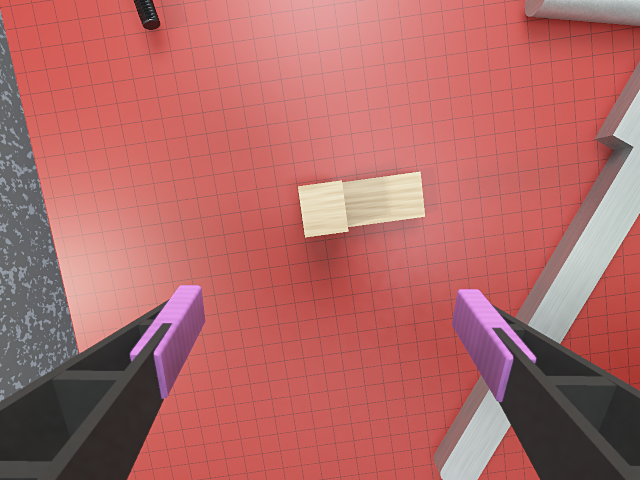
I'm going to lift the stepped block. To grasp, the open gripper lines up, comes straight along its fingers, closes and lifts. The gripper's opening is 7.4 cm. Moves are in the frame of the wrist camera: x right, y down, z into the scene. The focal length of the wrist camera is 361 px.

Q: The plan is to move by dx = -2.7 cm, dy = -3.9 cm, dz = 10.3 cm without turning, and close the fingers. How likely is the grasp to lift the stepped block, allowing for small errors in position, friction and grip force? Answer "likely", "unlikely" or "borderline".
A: borderline

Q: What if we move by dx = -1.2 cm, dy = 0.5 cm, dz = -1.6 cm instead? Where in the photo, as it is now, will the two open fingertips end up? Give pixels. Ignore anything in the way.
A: [136, 333] and [431, 337]

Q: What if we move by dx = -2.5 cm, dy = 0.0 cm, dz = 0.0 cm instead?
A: [119, 304] and [370, 307]
